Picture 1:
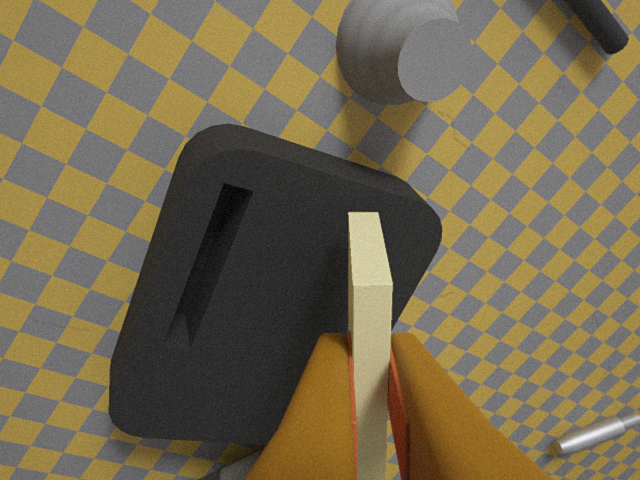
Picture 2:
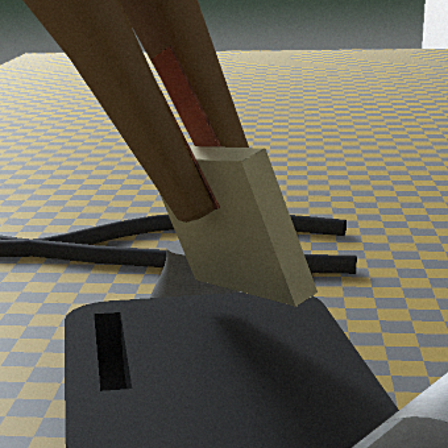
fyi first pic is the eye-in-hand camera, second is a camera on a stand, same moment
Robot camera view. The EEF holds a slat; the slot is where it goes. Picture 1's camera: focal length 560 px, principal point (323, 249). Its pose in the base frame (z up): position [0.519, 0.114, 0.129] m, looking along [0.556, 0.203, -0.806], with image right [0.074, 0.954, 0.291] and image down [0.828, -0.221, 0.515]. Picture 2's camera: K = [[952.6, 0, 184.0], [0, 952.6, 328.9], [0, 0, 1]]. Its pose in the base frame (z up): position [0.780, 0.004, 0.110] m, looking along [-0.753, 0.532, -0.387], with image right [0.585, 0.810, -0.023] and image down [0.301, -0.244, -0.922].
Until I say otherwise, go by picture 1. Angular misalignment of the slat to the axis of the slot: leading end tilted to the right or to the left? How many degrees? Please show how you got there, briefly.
Leading end at (362, 300)
30 mm back along its center line: (368, 374)
If it were straight, that would be at (413, 387)
The difference has a component of 37.5 px to the left
At about 4.97 px/mm, that's 37.5 / 4.97 = 7.5 mm
Its tail end leans asin(7.5 / 30) = 14° that way, so its leading end points to the right
So: right, 14 degrees
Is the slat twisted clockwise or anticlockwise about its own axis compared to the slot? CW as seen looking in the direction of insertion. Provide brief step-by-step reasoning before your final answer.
Across its leading end, its midline runs from (348, 300) to (375, 300)
Matched to the slot, that would run from (349, 296) to (374, 305)
So it's rolled about 24° anticlockwise
So: anticlockwise
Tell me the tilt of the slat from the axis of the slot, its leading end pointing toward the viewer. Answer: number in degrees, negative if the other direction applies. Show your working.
If it were straight, the slat would be seen about 43° from end-on
It's seen about 29° from end-on
Its tail end leans 43 - 29 = 14° toward the viewer, so its leading end points away from the viewer
So: -14
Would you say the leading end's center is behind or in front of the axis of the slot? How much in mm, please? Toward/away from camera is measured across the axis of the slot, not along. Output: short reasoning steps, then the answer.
Picture 1: leading end at (362, 300), slot at (205, 272)
Picture 2: leading end at (252, 286), slot at (111, 347)
Let g be the gap along the axis, d the offset away from picture 1's camera, and s the offset to the right in picture 1
s ≈ 32.3 mm
In picture 1 it looks 15.1 mm out along the axis: 0.56 g + 0.81 d - 0.17 s = 15.1
In picture 2 it looks 13.4 mm out along the axis: 0.92 g - 0.3 d + 0.27 s = 13.4
Solving: g = 10.9 mm, d = 17.9 mm
So: behind, 17.9 mm
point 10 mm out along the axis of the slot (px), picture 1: (211, 297)
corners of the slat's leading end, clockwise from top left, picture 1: (348, 212), (377, 212), (374, 378), (348, 378)
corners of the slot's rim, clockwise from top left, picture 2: (93, 313), (120, 312), (132, 388), (100, 391)
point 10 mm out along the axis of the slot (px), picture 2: (109, 309)
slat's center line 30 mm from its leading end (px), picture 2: (209, 177)
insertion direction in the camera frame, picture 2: [0.02, 0.92, 0.39]
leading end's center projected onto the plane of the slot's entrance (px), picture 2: (251, 326)
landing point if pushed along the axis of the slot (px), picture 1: (347, 276)
